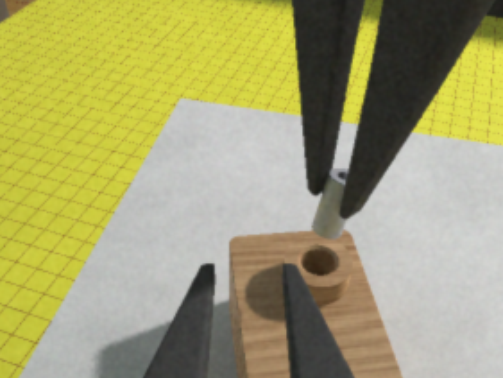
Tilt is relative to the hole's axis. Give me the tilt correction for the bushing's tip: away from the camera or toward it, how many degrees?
Away from the camera, 10°
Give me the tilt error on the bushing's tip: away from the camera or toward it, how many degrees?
Toward the camera, 10°
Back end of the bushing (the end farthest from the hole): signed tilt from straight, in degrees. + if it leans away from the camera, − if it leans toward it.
10°
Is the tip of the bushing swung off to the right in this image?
No.
